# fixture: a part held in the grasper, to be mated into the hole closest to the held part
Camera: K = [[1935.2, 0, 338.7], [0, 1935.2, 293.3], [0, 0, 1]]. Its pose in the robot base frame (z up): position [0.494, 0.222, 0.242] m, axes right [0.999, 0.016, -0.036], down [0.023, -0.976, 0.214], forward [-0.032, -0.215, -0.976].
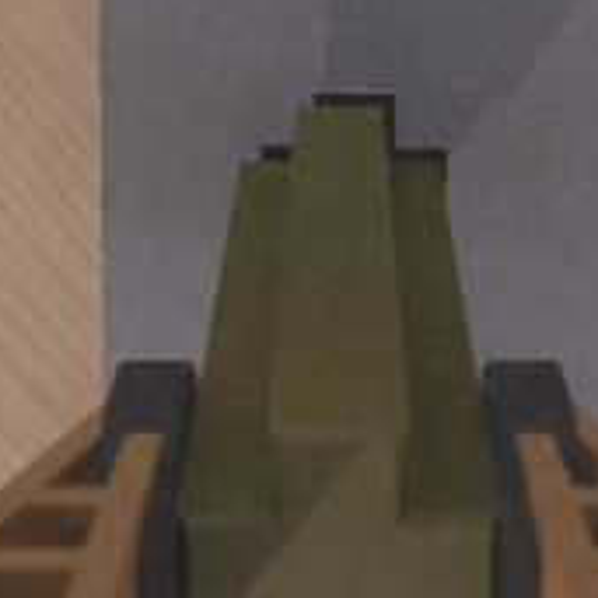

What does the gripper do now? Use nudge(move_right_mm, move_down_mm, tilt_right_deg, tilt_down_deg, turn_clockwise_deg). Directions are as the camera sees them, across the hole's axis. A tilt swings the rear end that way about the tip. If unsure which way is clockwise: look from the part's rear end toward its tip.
nudge(1.0, 0.6, -2, -7, 1)

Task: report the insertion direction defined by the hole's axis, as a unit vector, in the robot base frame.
[0.00, 0.00, -1.00]

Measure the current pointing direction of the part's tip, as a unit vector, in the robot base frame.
[-0.04, 0.12, -0.99]

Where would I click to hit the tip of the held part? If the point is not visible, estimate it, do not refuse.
(339, 199)

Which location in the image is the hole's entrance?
(352, 187)

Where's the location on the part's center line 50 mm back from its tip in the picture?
(339, 386)

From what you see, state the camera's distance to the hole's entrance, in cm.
20.3 cm

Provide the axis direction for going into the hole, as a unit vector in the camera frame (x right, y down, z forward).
[0.04, -0.21, 0.98]

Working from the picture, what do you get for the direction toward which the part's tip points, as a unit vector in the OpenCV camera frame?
[0.00, -0.33, 0.95]

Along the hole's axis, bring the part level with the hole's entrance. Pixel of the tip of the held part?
(343, 181)
